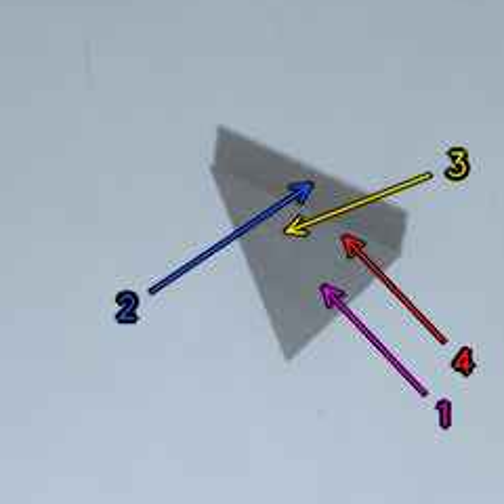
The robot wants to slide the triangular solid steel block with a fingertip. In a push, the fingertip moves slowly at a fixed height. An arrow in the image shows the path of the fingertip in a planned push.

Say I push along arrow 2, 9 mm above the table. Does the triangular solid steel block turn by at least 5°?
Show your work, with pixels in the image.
The push goes from (151, 291) to (309, 185).
In the image, it goes mostly right.
The center of mass is at (299, 260).
The push's line passes above the center of mass.
Pushing right, above the center of mass, turns it clockwise.
Answer: Yes
